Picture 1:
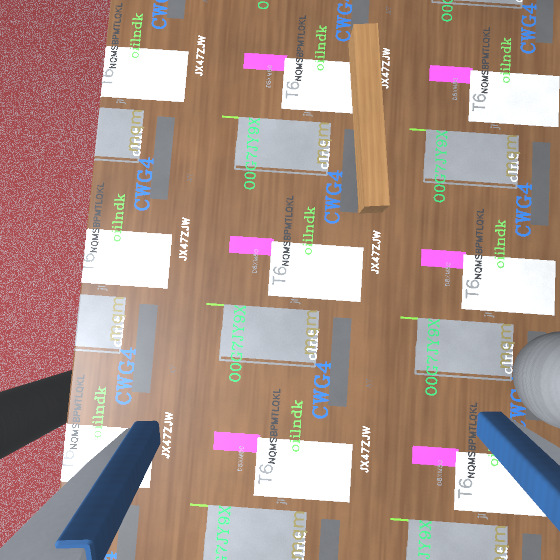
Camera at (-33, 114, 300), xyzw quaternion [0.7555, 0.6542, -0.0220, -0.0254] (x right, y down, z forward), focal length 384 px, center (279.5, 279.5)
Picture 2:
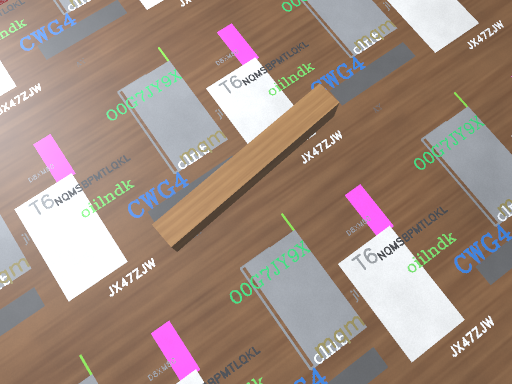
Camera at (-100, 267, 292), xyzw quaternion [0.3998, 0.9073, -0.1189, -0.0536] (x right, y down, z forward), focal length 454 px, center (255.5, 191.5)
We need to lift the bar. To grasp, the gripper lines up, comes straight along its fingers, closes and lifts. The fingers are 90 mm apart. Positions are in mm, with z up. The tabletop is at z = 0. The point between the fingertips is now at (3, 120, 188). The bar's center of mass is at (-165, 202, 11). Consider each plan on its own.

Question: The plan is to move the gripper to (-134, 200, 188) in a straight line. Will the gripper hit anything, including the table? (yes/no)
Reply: no

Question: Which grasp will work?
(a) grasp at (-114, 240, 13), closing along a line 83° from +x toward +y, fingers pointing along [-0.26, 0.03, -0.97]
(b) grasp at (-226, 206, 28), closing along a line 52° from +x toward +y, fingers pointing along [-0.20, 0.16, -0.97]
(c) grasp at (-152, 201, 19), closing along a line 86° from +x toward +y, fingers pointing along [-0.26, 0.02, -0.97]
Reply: (c)

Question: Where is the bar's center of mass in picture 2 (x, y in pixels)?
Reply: (249, 166)

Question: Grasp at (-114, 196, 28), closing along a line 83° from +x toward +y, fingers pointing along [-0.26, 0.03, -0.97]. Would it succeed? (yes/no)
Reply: no

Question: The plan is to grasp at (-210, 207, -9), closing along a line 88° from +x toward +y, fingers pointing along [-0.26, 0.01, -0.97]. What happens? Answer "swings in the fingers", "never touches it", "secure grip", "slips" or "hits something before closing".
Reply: hits something before closing

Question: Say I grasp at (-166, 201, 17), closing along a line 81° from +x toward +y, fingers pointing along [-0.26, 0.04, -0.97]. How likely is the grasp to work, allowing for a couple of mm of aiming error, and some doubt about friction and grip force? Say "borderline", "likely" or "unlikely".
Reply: likely
